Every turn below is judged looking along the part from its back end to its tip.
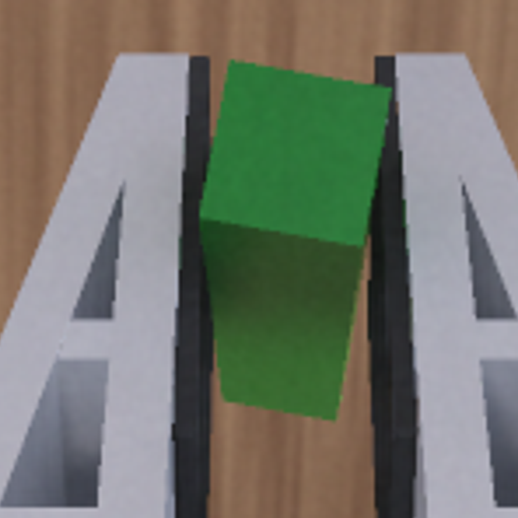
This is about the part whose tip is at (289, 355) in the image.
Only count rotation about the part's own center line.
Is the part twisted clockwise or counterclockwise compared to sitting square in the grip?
Clockwise
